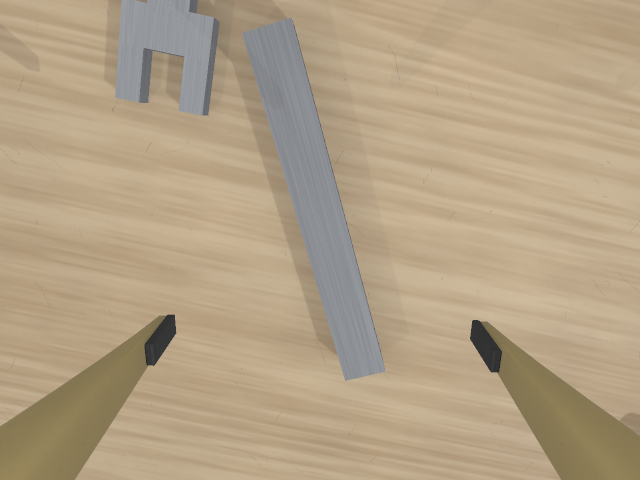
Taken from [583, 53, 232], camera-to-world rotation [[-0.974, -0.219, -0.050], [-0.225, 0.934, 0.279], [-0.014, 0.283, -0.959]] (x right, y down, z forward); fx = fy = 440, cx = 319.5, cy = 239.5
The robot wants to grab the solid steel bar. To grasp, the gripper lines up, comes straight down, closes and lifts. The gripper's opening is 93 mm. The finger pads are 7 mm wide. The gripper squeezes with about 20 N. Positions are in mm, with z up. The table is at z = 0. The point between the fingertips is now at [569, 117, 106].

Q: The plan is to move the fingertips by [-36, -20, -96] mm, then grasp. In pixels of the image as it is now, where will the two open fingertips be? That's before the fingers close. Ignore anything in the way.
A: [311, 217] and [492, 220]

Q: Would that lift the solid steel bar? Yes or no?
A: No

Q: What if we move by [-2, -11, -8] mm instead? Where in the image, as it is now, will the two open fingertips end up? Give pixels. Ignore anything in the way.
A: [194, 282] and [478, 287]

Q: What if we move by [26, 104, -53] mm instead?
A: [131, 448] and [319, 453]

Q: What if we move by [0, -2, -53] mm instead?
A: [216, 262] and [433, 266]

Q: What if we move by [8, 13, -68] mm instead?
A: [203, 277] and [400, 280]

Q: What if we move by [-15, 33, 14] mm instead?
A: [193, 450] and [495, 457]

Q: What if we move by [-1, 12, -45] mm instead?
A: [209, 299] and [429, 303]

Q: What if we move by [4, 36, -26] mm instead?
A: [174, 370] and [409, 375]

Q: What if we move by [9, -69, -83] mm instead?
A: [237, 99] and [444, 102]
